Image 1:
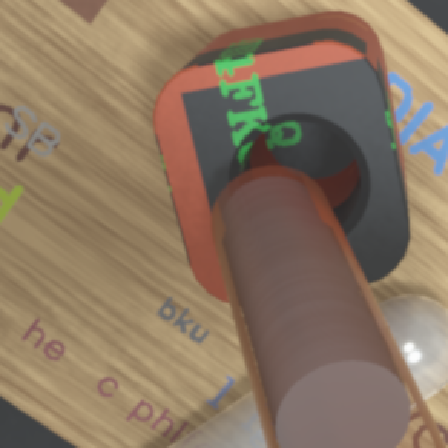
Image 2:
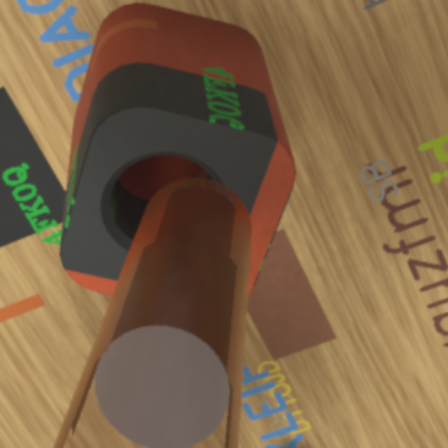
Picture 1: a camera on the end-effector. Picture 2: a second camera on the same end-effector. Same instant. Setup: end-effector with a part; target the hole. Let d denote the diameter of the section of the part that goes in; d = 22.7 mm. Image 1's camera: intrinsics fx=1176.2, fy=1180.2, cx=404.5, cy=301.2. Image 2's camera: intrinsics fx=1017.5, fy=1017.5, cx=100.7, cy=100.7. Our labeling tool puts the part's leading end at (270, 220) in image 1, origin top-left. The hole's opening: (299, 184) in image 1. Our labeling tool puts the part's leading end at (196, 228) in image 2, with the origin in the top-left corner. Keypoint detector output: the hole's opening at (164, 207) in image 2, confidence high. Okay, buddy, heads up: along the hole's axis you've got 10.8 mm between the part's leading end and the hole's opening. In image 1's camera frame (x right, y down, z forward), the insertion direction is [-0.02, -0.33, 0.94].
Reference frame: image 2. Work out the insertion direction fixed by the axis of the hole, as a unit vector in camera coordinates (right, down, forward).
[0.03, -0.45, 0.89]
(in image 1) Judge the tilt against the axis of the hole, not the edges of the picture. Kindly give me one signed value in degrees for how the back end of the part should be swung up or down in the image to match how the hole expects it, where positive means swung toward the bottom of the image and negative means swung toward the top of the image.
-9.2°
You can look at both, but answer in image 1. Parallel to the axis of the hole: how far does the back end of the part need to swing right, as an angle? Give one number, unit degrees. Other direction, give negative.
-13.2
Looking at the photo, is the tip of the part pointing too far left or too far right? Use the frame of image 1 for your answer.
It's pointing too far left.
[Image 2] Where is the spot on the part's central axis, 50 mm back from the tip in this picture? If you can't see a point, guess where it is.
(173, 332)
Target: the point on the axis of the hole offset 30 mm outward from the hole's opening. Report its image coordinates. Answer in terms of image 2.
(169, 292)
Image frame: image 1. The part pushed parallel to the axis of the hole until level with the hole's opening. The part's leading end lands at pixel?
(275, 205)
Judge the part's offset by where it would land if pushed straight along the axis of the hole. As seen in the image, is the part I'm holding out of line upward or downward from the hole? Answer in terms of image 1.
downward
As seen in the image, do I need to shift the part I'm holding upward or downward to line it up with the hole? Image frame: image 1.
upward
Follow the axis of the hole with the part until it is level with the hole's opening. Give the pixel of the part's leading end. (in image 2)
(193, 200)
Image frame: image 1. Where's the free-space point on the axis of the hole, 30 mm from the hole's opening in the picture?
(288, 225)
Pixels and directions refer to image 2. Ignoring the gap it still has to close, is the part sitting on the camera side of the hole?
Yes
